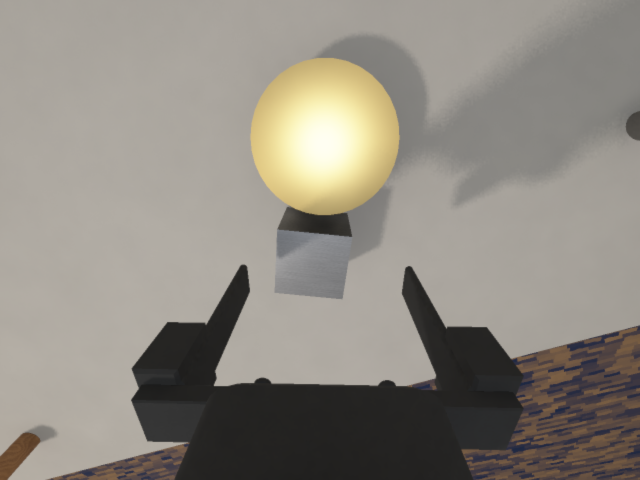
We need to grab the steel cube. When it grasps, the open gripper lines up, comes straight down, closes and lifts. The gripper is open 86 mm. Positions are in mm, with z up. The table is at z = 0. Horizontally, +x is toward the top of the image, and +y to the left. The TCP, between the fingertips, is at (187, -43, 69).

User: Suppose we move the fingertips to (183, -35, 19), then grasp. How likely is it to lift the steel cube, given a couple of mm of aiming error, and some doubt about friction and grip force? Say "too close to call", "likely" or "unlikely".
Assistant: likely
